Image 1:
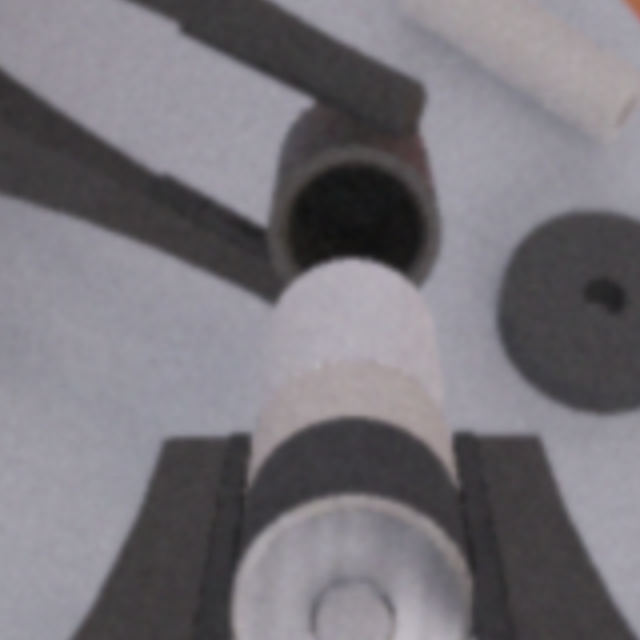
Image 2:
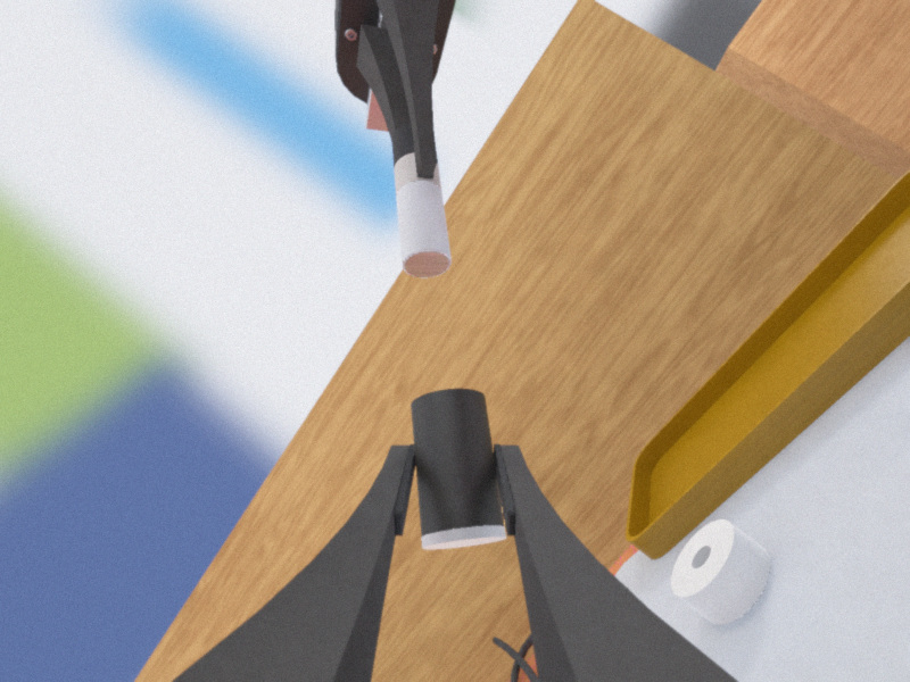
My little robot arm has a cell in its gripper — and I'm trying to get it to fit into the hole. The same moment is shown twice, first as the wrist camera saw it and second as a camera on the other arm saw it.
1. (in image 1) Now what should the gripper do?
Shift the cell 1.8 mm toward the bottom of the picture. Then push it straight in.
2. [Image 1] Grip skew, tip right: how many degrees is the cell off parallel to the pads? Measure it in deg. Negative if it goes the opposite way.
0
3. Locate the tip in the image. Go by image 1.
[351, 340]
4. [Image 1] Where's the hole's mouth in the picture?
[354, 232]
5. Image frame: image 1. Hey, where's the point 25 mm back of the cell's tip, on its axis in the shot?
[352, 451]
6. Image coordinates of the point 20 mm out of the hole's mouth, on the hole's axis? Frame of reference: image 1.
[355, 286]
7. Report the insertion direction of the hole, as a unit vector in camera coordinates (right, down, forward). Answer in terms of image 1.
[-0.01, -0.16, 0.99]
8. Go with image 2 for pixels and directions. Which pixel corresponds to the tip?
[426, 265]
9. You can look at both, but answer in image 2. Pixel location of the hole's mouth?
[448, 402]
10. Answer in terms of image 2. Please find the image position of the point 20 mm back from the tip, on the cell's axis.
[421, 210]
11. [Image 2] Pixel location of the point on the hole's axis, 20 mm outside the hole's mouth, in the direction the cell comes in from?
[440, 332]
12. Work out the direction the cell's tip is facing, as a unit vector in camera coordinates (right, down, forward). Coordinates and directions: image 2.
[0.11, 0.89, -0.44]
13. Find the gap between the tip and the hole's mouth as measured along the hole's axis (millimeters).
41.9
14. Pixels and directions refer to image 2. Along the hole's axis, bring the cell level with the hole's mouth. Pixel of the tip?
[441, 401]
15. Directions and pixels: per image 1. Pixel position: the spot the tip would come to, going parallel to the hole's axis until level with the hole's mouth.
[350, 216]
